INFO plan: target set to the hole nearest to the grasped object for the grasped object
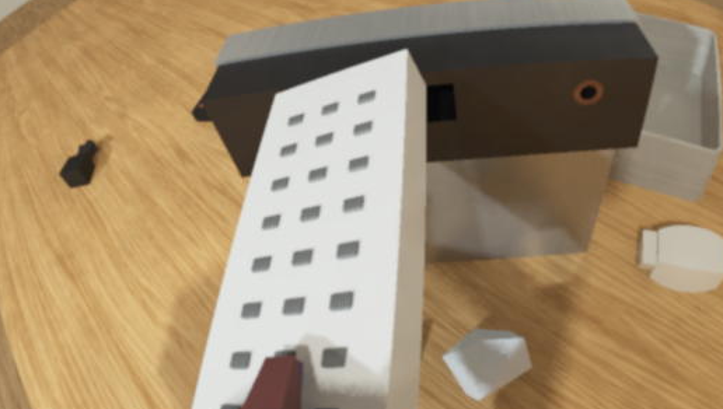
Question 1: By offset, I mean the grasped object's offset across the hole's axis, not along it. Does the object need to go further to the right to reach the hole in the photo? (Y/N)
Y
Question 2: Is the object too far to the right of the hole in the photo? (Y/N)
N
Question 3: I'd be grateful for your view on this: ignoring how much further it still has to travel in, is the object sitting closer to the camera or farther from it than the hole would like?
closer
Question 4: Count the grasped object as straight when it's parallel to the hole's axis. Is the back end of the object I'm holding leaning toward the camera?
No.
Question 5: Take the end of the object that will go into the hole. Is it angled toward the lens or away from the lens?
Toward the lens
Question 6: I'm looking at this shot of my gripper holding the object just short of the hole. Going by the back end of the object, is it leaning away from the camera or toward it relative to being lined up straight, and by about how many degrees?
Away from the camera, 3°
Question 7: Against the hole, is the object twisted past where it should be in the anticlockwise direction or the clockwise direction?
anticlockwise
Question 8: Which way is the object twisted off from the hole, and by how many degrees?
Counterclockwise, 15°
